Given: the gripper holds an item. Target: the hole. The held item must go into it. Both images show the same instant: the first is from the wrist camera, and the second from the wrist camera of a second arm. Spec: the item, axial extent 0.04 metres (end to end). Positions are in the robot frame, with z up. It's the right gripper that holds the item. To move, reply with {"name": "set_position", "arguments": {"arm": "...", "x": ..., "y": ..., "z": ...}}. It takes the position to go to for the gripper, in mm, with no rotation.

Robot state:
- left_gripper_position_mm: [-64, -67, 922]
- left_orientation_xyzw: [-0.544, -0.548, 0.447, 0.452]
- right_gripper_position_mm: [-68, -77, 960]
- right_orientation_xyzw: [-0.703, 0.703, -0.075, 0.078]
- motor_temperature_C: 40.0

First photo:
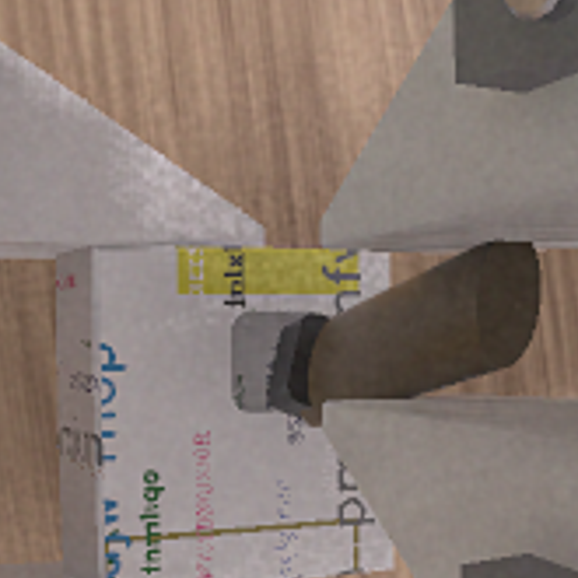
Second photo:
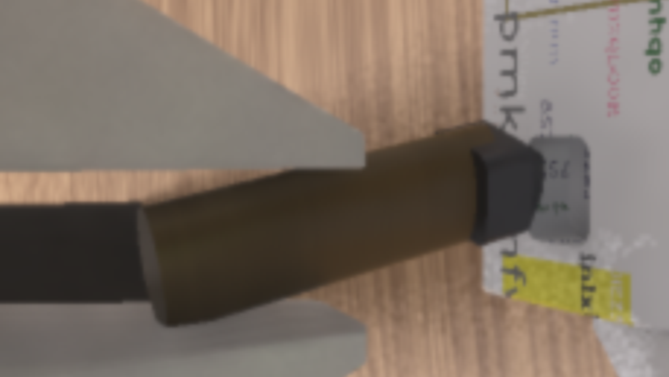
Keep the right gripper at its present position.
{"name": "set_position", "arguments": {"arm": "right", "x": -68, "y": -77, "z": 960}}
